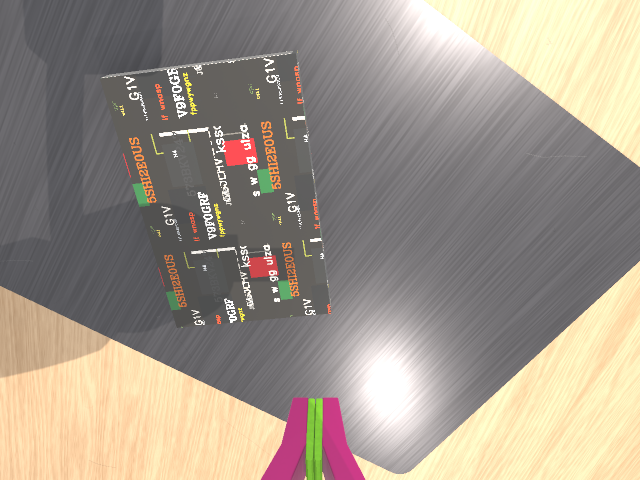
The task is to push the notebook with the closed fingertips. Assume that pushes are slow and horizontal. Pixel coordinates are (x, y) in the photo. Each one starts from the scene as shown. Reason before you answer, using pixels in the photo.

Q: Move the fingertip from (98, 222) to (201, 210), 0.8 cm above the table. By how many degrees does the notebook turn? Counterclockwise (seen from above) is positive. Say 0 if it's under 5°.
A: Center of mass: (230, 204)
Looking along the push, its line passes 0.2 cm right of the center of mass.
That leaves almost no lever to turn it.
Answer: 0

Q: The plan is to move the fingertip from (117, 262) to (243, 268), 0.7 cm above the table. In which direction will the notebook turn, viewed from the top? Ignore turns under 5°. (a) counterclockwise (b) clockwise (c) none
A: Center of mass: (230, 204)
Looking along the push, its line passes 4.1 cm right of the center of mass.
Pushing on the right turns it counterclockwise.
Answer: a
